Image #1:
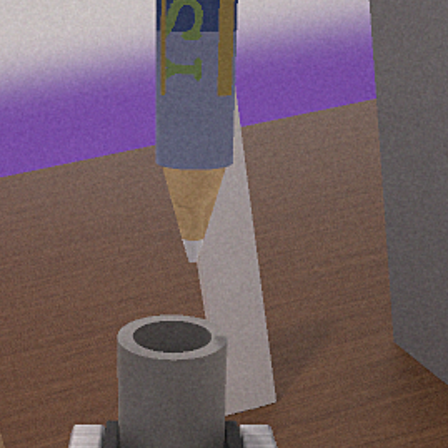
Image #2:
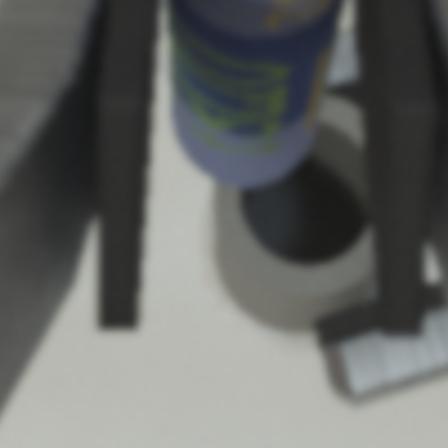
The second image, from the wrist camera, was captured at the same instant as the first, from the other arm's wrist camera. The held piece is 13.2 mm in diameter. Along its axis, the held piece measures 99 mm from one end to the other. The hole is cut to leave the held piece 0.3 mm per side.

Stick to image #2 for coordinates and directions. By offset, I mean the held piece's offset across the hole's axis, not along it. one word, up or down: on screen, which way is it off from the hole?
up
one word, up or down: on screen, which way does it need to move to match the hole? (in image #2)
down
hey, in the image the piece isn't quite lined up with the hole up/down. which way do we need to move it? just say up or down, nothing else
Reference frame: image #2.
down
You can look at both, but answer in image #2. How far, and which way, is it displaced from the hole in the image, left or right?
7 mm left
